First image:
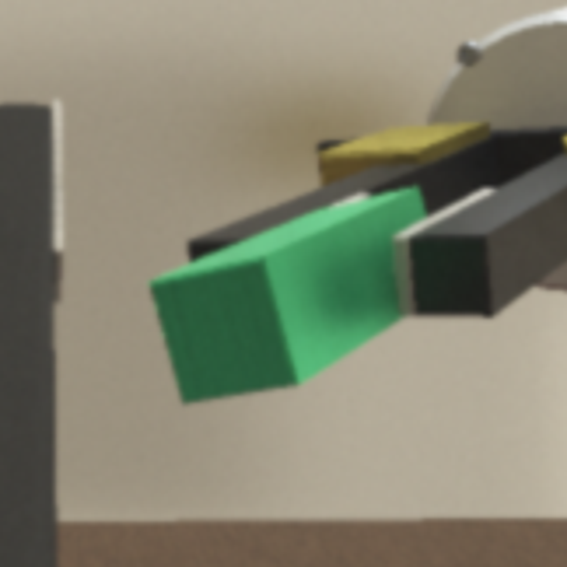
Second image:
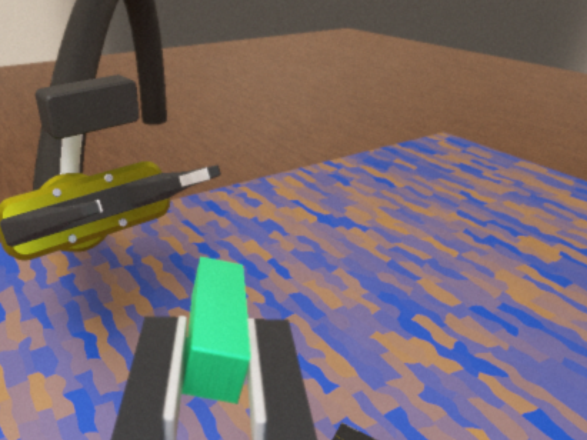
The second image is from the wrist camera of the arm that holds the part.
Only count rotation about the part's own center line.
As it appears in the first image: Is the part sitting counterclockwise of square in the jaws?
Yes
